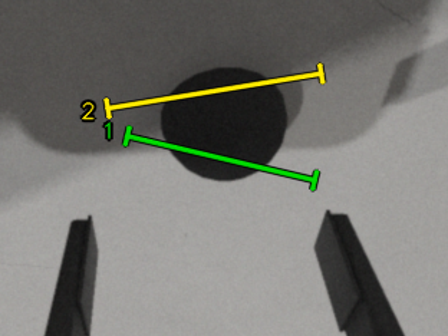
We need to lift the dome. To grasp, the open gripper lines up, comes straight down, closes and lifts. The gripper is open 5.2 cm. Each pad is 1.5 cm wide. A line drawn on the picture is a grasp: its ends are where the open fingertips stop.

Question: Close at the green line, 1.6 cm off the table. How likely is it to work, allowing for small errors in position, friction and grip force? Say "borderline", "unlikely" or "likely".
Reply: unlikely
